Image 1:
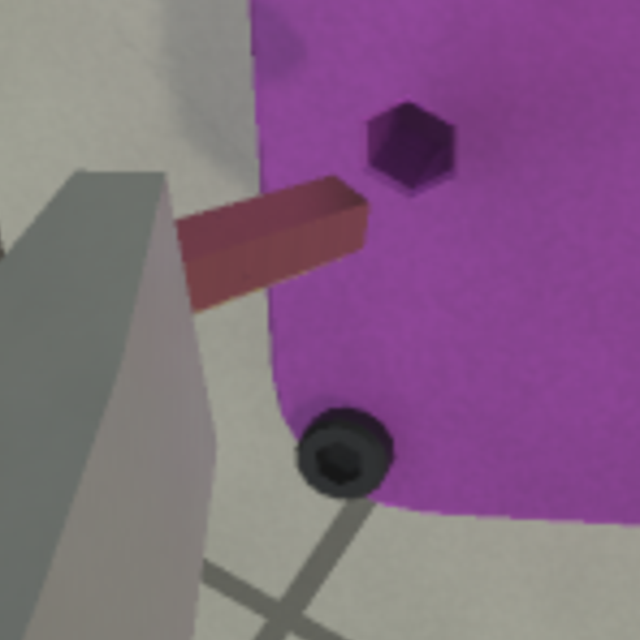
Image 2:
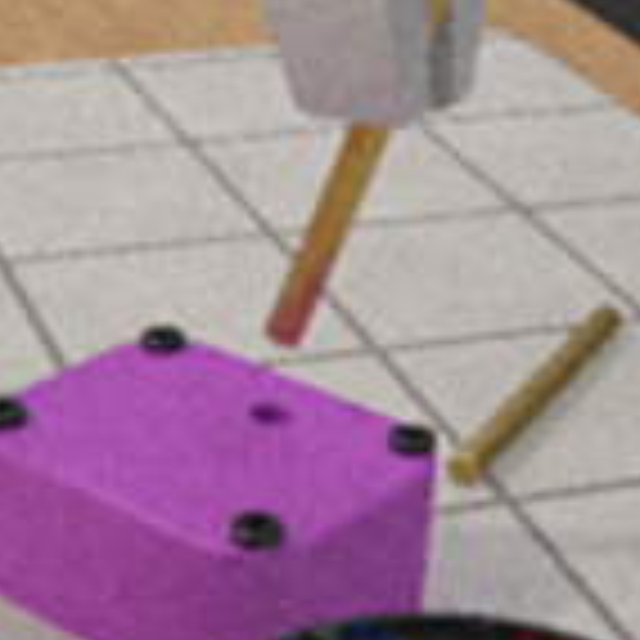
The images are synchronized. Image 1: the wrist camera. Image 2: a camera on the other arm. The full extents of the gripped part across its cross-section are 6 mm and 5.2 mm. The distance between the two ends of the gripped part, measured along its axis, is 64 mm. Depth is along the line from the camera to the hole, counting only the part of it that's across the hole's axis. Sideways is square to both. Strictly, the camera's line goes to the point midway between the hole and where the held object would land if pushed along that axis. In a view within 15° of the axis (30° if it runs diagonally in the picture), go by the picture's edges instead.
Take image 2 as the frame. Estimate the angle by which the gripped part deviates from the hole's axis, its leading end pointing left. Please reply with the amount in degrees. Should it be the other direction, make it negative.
+17

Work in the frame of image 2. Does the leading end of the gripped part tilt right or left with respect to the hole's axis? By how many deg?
17° left

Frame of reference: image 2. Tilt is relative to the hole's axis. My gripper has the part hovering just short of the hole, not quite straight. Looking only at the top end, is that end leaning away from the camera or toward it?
Toward the camera.

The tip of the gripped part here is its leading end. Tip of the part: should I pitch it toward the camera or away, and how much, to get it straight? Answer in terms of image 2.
Toward, 13°

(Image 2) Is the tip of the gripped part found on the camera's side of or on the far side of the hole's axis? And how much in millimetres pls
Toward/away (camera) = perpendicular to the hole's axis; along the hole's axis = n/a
1.3 mm to the far side

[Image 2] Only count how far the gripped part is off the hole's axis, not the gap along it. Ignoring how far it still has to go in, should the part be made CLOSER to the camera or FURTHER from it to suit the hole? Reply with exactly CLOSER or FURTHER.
CLOSER
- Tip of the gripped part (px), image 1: (329, 220)
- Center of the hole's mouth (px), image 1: (407, 147)
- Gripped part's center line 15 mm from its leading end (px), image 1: (237, 250)
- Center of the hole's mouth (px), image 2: (271, 412)
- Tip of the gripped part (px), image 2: (281, 336)
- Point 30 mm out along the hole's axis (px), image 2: (280, 200)
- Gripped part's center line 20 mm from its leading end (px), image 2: (332, 218)
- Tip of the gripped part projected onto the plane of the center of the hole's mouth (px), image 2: (278, 407)
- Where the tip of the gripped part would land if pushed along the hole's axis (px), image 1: (384, 148)

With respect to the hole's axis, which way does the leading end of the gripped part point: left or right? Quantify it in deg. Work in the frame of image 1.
12° right

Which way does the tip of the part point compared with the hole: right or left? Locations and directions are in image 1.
Right
